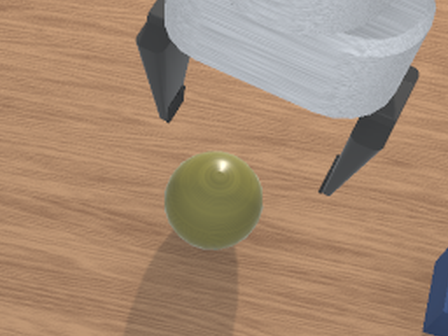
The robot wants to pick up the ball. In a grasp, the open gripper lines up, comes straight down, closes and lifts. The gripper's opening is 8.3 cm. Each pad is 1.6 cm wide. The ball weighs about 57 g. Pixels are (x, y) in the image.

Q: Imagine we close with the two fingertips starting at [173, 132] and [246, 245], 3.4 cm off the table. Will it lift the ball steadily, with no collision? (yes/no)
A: yes
